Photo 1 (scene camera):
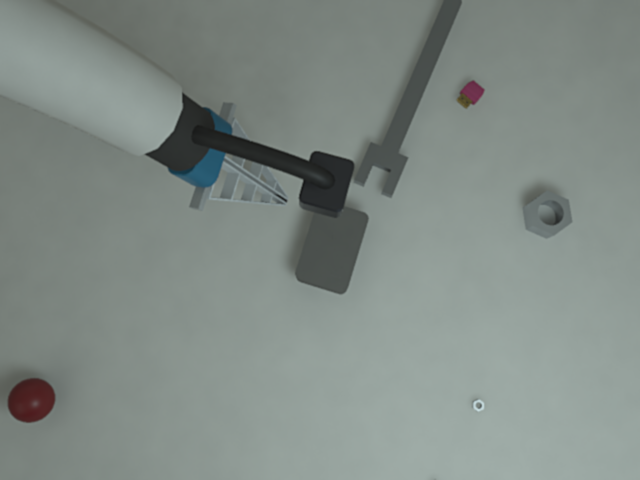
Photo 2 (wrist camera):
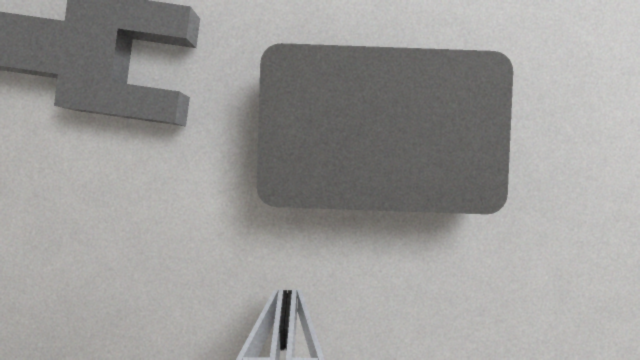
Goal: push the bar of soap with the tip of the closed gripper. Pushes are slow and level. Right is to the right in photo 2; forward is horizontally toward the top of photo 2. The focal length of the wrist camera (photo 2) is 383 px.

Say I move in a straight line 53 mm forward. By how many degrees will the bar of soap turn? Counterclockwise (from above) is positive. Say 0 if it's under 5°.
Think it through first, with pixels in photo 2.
The push goes from (288, 300) to (288, 147).
In photo 2, it goes mostly up.
The center of mass is at (378, 133).
The push's line passes left of the center of mass.
Pushing up, left of the center of mass, turns it clockwise.
Answer: -22
